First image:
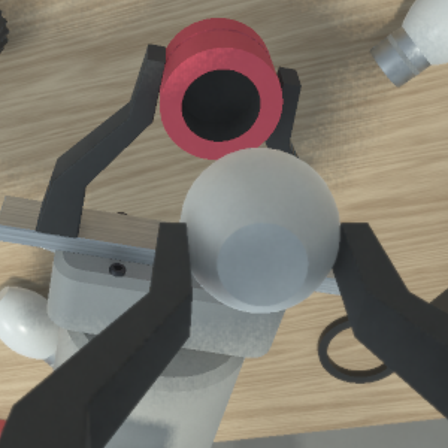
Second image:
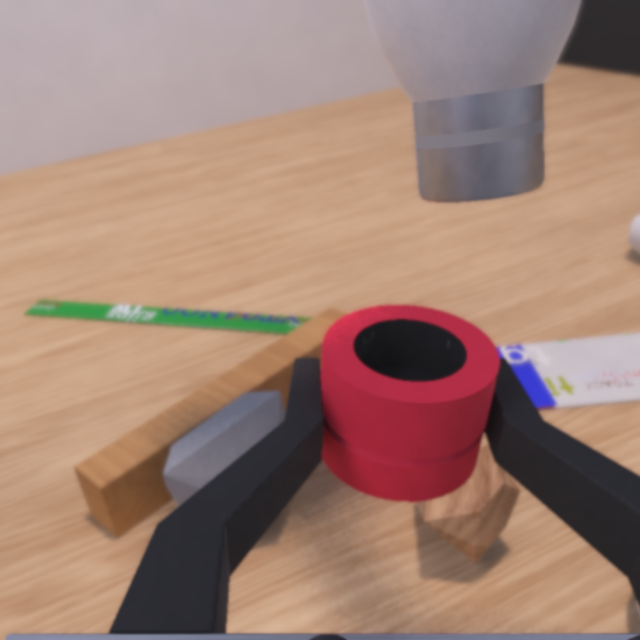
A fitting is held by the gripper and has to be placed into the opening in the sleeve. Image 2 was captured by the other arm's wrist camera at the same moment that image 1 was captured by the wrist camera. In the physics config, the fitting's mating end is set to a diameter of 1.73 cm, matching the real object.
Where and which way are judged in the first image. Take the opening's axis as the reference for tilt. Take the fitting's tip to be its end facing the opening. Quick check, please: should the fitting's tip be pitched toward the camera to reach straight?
Yes
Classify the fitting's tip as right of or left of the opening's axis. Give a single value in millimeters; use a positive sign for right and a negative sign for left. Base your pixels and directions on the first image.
4.0
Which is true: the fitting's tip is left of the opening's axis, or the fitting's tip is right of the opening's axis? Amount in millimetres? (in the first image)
4.0 mm right
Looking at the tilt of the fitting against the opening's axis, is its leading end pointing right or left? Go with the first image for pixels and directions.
Right
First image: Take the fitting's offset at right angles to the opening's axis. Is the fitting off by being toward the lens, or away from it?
Away from the lens, 6.2 mm.
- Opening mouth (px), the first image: x=220, y=106
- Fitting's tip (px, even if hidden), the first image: x=253, y=185
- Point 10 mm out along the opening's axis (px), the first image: x=223, y=124
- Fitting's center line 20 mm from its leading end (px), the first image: x=256, y=212
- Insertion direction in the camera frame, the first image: [0.04, -0.55, 0.83]
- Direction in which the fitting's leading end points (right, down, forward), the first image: [0.14, -0.31, 0.94]
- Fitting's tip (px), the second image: x=480, y=191
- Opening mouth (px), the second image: x=409, y=348
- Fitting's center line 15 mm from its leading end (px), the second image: x=475, y=79
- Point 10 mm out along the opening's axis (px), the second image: x=416, y=298
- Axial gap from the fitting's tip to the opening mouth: 29.8 mm
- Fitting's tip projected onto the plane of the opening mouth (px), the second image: x=449, y=361
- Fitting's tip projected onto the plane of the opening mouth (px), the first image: x=240, y=125
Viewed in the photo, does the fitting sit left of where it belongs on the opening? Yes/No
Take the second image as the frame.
No
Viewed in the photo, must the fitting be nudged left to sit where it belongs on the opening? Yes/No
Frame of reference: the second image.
Yes
